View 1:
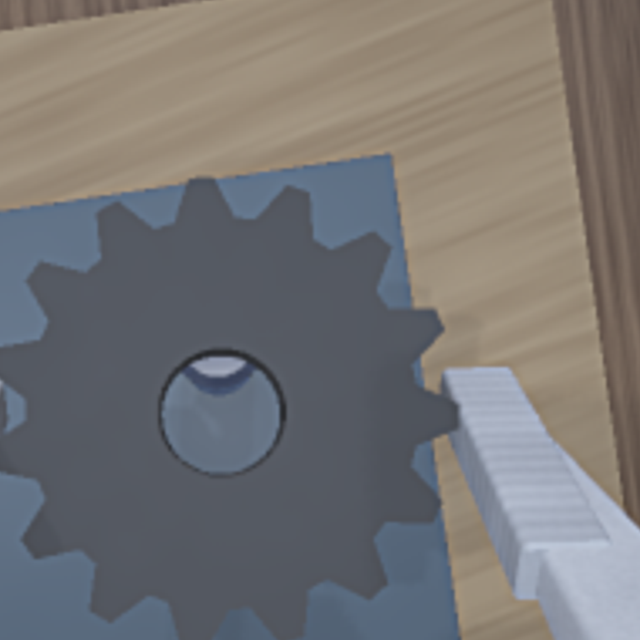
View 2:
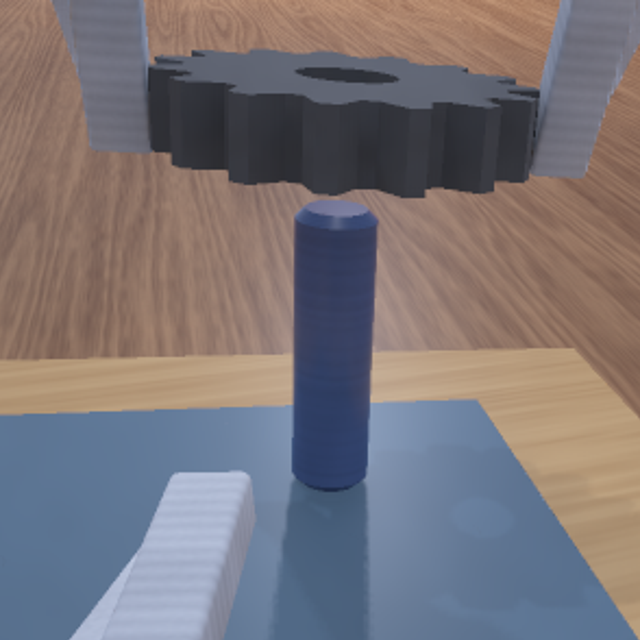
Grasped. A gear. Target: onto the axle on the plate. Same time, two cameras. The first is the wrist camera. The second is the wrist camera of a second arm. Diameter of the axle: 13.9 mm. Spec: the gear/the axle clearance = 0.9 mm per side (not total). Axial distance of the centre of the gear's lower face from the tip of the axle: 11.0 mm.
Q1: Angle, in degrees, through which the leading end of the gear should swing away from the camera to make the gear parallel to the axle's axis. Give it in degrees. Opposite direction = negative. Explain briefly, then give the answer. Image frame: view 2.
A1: If it were straight, the gear would be seen about 78° from end-on
It's seen about 79° from end-on
Its rear end leans 79 - 78 = 1° away from the camera, so its leading end points toward the camera
=> +1
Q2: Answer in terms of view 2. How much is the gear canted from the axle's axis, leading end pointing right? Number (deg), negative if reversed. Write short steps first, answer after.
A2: Leading end at [344, 154]
10 mm back along its center line: [347, 85]
If it were straight, that would be at [346, 85]
The difference has a component of 0.7 px right
At about 6.74 px/mm, that's 0.7 / 6.74 = 0.1 mm
Its rear end leans asin(0.1 / 10) = 1° that way, so its leading end points left
=> -1
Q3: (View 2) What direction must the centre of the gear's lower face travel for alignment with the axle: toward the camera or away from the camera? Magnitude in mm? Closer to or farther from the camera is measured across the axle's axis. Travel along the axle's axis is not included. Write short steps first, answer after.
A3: Leading end at [344, 154], axle at [336, 208]
Gap along the axis ≈ 11.0 mm
Pushed straight on, it lands at [342, 225]
Its miss has a component of 17.5 px toward the camera
Scale that way ≈ 1.62 px/mm
Offset = 17.5 / 1.62 = 10.8 mm
=> Away, 10.8 mm
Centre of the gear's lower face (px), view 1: [221, 414]
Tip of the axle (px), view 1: [217, 339]
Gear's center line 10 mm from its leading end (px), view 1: [221, 412]
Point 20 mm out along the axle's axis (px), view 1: [216, 327]
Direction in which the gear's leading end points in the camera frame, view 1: [0.01, 0.02, 1.00]
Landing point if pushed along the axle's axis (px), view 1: [221, 415]
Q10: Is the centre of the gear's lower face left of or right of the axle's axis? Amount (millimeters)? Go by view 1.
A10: Right, 0.6 mm
